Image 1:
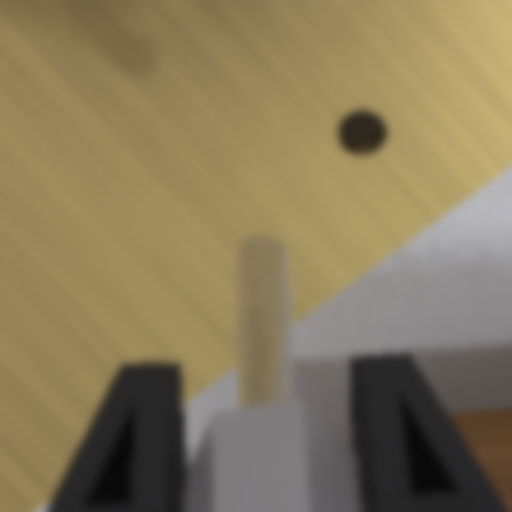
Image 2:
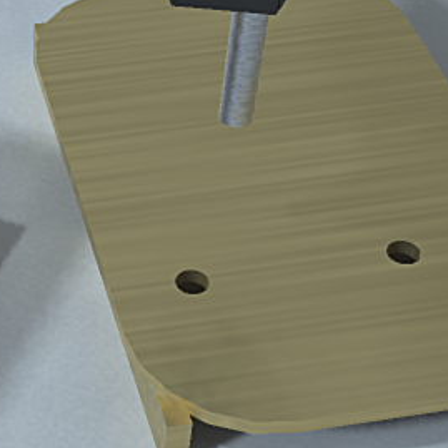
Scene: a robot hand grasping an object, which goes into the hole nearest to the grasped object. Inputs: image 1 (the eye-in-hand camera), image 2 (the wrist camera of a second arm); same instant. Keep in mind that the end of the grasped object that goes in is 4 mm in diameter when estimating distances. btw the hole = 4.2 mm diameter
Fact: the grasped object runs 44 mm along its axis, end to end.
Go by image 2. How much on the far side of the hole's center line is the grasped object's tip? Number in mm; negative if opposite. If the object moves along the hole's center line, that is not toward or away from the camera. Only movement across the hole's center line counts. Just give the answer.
+8.4
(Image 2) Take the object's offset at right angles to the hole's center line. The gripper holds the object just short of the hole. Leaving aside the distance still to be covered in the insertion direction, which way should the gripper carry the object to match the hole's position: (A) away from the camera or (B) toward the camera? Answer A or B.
B
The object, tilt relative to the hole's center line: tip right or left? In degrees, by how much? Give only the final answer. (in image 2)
0.0 degrees
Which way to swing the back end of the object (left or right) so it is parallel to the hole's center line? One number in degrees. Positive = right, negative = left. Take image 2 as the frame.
0.0
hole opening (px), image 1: [362, 133]
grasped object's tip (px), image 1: [261, 258]
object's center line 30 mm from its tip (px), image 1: [271, 503]
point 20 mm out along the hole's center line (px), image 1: [378, 258]
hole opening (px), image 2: [192, 282]
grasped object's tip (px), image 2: [236, 116]
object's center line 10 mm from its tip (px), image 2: [246, 46]
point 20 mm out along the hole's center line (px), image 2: [207, 158]
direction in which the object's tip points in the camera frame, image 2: [0.03, 0.68, 0.73]
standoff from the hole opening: 19.6 mm
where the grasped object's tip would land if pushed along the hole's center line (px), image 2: [219, 238]
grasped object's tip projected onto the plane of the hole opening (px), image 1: [255, 135]
